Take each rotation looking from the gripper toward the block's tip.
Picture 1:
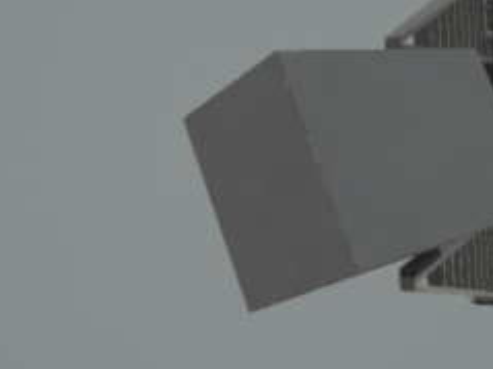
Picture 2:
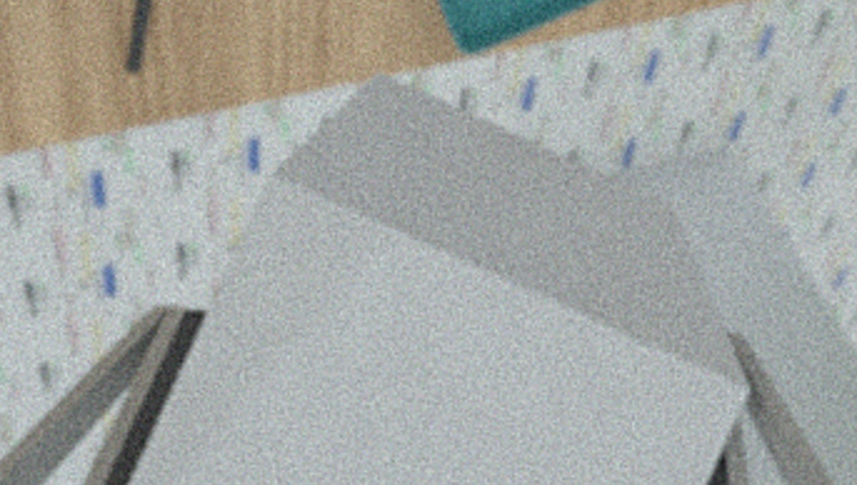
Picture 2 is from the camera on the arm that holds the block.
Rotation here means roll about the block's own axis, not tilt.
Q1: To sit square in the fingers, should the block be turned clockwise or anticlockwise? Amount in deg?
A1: anticlockwise, 21.7°

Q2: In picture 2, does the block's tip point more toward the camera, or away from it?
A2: away

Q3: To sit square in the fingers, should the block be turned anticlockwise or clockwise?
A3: anticlockwise
